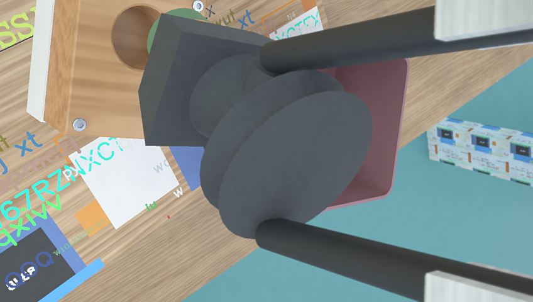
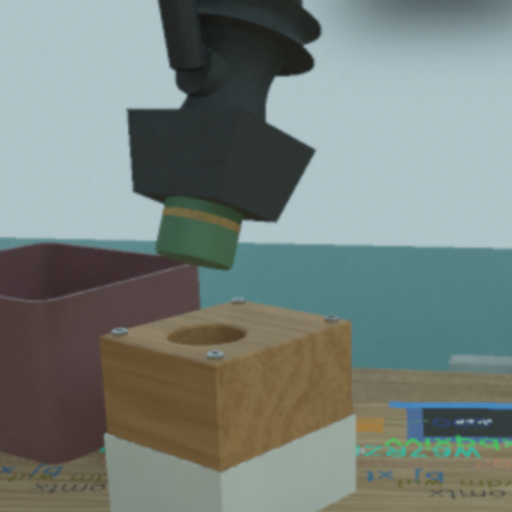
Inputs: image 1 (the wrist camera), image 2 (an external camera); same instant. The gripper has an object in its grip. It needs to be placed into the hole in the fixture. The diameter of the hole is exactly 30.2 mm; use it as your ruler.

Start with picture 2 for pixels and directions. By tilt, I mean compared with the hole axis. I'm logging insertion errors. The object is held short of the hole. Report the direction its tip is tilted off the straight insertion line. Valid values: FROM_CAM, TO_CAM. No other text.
TO_CAM

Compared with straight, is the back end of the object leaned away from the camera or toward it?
Away from the camera

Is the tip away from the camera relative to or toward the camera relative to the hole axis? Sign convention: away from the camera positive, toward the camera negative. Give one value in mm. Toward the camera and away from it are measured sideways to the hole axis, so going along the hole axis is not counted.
1.7

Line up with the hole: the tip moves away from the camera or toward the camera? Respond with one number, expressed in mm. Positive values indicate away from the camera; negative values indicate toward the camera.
-1.7

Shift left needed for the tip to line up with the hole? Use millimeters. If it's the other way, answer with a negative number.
-3.5
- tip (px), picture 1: (178, 39)
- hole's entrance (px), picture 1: (144, 38)
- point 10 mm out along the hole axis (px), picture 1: (152, 39)
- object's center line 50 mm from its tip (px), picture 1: (232, 97)
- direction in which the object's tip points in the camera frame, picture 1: [-0.52, -0.58, 0.62]
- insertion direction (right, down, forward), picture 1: [-0.61, -0.22, 0.76]
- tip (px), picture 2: (193, 260)
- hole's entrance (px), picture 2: (206, 334)
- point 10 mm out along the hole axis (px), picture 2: (205, 308)
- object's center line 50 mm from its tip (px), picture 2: (221, 130)
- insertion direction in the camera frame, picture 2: [0.01, 0.95, 0.31]
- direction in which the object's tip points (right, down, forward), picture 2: [-0.21, 0.98, -0.02]
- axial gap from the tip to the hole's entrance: 27.9 mm
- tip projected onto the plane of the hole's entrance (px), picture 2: (197, 333)
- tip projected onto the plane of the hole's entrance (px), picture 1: (151, 36)

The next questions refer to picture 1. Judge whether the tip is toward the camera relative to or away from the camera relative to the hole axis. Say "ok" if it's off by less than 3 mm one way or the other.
away
